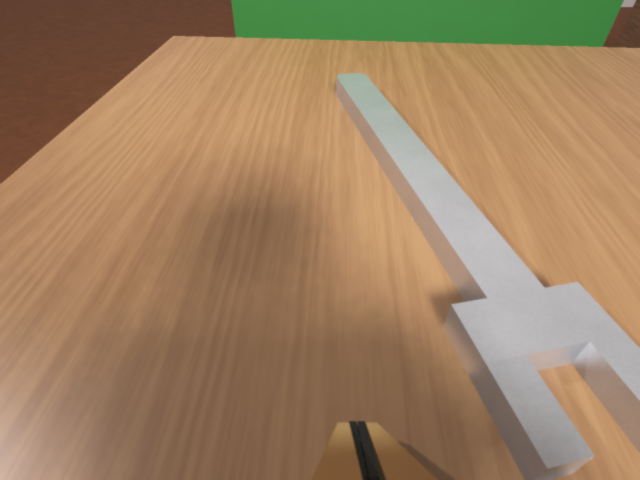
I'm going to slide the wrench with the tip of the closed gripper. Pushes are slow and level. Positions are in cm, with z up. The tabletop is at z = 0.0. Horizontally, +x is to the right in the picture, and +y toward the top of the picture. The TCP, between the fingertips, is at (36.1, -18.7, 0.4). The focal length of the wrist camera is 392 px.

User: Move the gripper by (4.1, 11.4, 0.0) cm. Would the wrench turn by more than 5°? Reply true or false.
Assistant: false

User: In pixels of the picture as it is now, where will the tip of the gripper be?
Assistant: (428, 178)

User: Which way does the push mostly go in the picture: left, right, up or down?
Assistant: up

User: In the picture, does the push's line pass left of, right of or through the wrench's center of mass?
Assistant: Through it

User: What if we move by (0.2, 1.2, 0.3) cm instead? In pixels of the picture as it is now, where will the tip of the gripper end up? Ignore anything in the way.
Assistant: (360, 382)
